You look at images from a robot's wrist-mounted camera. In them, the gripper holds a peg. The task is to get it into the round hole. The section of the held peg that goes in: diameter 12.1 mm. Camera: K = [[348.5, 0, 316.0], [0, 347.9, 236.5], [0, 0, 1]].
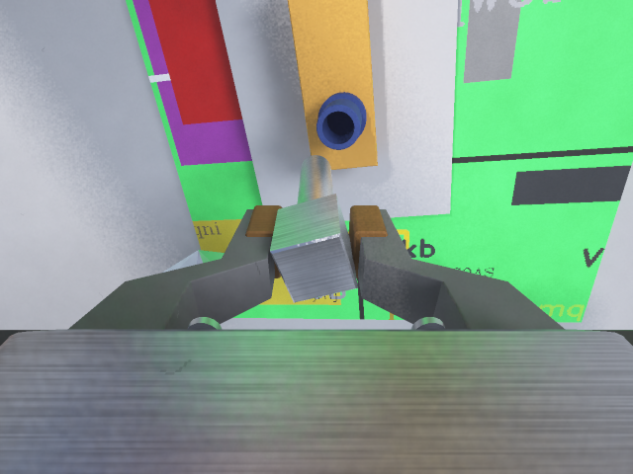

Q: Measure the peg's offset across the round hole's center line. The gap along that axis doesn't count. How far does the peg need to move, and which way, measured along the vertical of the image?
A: 13.8 mm toward the top

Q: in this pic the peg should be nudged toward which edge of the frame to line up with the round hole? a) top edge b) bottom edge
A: a

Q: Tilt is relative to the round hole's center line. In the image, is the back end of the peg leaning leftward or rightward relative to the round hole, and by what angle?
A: Rightward, 8.1°

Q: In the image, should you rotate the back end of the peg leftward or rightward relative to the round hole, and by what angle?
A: Leftward, 8.1°

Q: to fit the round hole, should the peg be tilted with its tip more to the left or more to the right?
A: right

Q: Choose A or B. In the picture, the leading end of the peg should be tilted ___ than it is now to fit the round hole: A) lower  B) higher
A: A

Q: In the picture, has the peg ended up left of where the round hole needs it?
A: Yes
